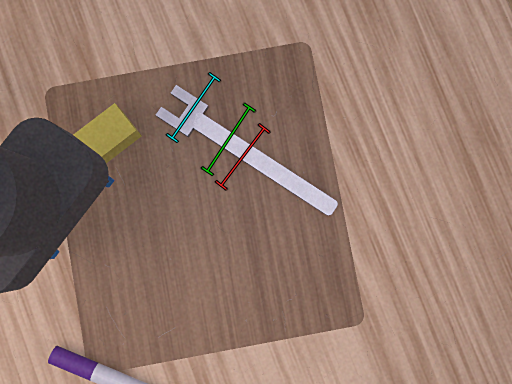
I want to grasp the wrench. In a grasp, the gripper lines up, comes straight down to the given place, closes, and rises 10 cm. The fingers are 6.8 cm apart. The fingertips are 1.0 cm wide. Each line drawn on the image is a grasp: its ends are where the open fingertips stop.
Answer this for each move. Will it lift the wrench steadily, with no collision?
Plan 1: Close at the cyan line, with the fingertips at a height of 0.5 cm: Yes
